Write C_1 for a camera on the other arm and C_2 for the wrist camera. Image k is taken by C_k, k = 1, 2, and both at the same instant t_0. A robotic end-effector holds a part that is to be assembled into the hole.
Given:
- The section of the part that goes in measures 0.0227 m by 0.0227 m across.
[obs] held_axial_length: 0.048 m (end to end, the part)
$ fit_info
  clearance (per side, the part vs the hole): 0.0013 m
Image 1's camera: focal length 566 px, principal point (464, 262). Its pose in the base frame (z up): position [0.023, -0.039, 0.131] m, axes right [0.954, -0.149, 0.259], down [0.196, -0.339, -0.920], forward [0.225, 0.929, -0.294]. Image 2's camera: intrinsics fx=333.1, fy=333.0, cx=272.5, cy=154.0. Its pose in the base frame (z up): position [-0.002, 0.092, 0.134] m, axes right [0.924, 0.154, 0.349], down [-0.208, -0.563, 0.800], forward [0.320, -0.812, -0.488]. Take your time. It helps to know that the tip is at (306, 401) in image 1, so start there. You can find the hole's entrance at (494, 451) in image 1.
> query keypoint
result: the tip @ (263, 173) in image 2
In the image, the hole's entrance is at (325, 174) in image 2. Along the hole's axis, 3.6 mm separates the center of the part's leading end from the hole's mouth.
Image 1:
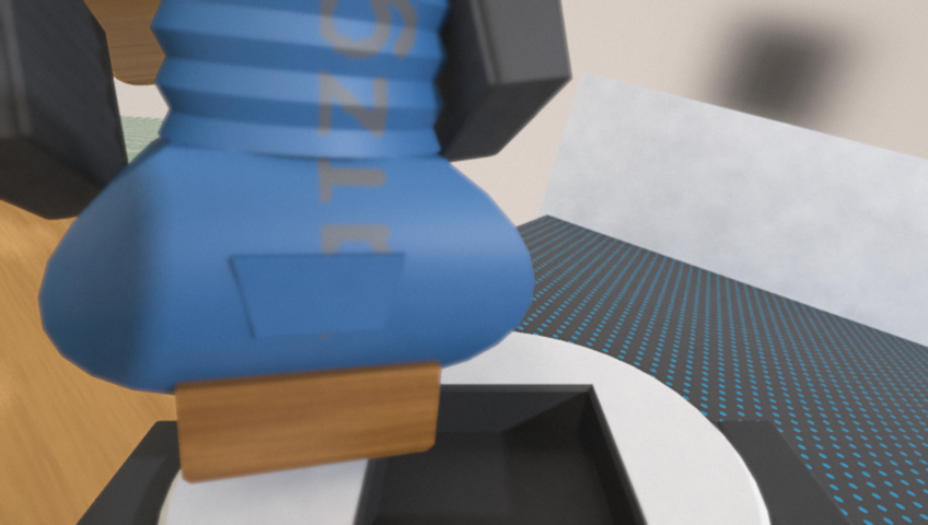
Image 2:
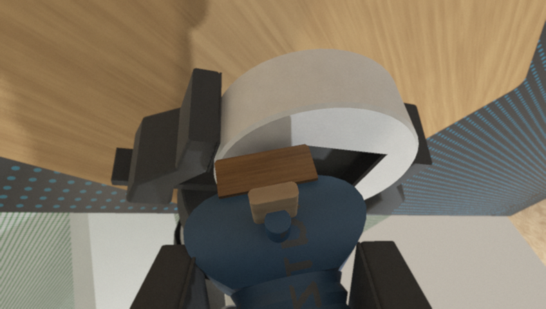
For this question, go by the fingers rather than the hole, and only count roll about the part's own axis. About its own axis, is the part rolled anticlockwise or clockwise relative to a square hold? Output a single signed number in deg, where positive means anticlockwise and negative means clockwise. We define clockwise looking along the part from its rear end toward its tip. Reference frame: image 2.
1

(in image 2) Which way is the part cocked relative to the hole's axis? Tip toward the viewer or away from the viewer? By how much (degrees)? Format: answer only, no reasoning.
Toward, 2°

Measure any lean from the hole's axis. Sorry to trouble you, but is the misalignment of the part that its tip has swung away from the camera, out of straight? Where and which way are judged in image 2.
No

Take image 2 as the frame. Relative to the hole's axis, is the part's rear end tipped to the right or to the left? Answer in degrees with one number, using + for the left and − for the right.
-5

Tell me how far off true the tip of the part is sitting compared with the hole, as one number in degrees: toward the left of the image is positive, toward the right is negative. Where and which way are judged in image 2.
5°

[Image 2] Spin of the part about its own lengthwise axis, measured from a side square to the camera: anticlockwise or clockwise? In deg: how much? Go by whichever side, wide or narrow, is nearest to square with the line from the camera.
Clockwise, 3°

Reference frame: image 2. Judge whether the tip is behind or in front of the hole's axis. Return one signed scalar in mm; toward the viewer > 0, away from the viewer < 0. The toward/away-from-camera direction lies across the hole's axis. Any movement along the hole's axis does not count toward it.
12.3

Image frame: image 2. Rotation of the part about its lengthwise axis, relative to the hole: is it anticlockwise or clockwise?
Anticlockwise

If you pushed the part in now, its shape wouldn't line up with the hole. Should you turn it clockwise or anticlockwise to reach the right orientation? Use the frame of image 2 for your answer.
Turn it clockwise.

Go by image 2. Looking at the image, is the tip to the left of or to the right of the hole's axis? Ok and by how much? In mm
Left, 17.1 mm
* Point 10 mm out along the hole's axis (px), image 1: (496, 369)
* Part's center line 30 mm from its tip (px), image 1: (309, 127)
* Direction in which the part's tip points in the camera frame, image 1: [-0.10, 0.94, 0.34]
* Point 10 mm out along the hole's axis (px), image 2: (331, 205)
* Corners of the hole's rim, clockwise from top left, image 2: (301, 146), (384, 155), (343, 196), (272, 192)
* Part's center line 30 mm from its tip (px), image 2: (288, 290)
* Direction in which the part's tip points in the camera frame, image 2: [-0.19, -0.83, 0.53]
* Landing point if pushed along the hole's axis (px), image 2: (262, 162)
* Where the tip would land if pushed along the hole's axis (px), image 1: (309, 429)
